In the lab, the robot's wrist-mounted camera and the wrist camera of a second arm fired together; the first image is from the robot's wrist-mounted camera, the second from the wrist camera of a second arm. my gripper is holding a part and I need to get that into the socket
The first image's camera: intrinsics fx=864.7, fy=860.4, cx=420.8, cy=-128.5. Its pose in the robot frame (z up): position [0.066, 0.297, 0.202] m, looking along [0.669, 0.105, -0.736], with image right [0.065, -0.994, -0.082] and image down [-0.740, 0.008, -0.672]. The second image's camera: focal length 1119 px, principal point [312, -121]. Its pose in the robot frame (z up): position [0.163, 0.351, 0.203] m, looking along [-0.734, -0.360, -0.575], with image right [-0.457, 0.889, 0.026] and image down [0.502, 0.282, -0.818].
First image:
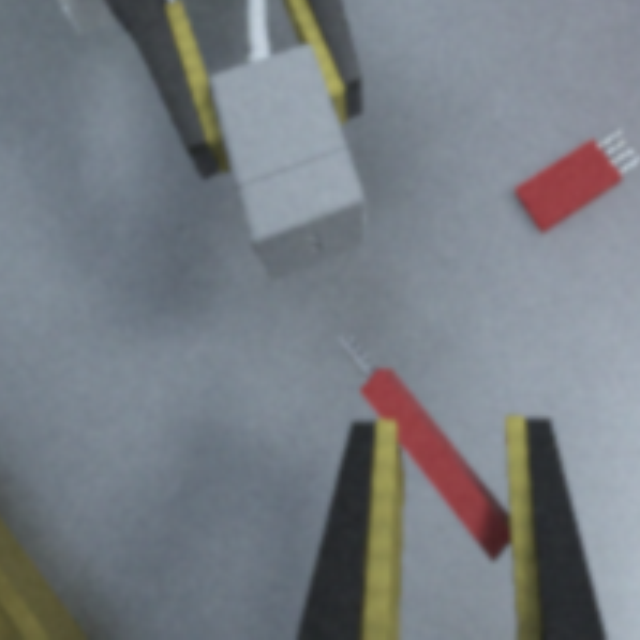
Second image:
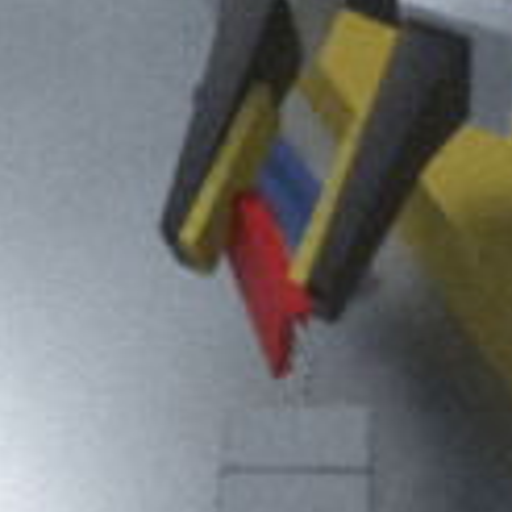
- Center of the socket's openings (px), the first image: [314, 243]
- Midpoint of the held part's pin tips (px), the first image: [344, 338]
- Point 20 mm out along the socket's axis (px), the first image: [362, 401]
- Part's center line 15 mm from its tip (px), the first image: [422, 437]
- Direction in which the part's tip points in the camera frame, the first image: [-0.68, -0.60, 0.42]
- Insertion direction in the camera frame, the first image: [-0.37, -0.75, 0.55]
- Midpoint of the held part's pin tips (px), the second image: [308, 385]
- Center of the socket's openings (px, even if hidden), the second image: [304, 474]
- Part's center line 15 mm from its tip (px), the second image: [270, 292]
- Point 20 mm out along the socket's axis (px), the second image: [311, 323]
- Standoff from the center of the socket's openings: 0.0123 m
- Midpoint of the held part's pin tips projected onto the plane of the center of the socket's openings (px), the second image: [303, 482]
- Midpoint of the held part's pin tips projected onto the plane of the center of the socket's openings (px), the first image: [316, 246]
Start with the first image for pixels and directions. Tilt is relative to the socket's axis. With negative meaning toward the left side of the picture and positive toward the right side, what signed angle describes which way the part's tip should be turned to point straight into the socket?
+21.8°
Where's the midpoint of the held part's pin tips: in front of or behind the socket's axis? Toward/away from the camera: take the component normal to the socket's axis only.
Behind
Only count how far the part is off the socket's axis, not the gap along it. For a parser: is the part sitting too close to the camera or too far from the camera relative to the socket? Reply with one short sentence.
It is too far from the camera.
